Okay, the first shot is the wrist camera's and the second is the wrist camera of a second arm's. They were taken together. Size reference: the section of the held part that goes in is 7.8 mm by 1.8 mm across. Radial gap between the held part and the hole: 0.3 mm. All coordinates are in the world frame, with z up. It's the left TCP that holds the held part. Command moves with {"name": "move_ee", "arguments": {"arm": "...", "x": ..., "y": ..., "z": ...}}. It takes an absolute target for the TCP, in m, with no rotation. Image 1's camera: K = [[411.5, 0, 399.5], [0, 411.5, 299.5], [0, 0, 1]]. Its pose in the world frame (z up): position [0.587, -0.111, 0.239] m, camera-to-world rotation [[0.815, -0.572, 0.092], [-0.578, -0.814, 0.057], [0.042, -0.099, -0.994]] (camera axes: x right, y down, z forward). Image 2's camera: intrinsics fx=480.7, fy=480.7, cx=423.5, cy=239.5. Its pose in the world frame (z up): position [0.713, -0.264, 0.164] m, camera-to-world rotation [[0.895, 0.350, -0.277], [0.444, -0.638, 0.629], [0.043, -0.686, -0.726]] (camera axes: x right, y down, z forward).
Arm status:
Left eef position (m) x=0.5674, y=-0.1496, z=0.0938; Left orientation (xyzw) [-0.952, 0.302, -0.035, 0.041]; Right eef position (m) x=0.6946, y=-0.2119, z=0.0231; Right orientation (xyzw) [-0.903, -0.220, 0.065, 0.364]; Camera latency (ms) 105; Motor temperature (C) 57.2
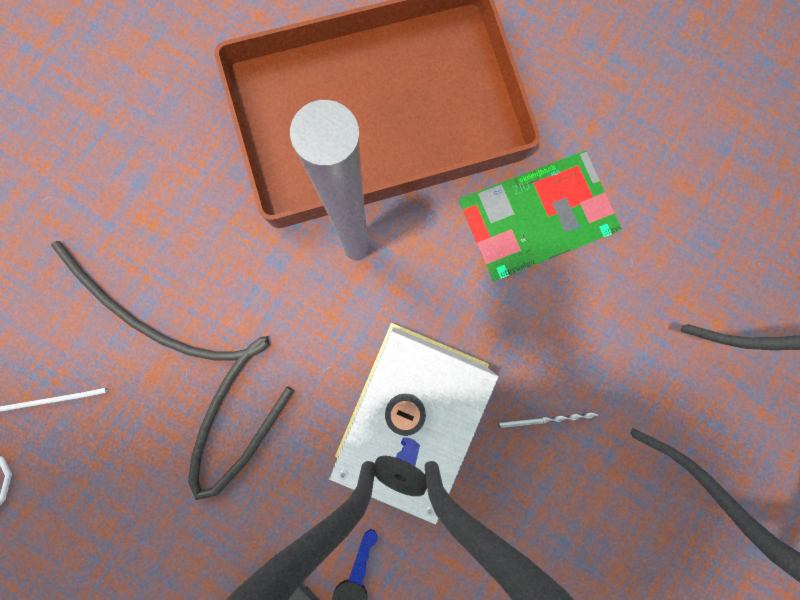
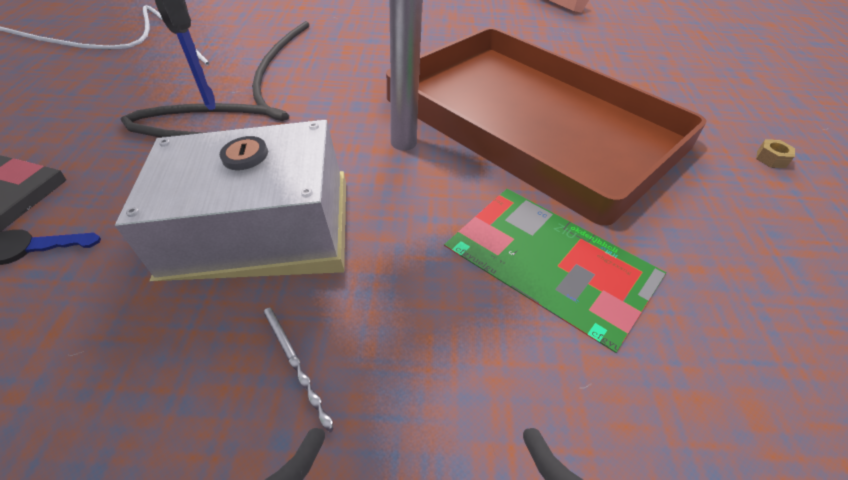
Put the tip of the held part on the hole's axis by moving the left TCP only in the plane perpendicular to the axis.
{"name": "move_ee", "arguments": {"arm": "left", "x": 0.5681, "y": -0.1448, "z": 0.0941}}
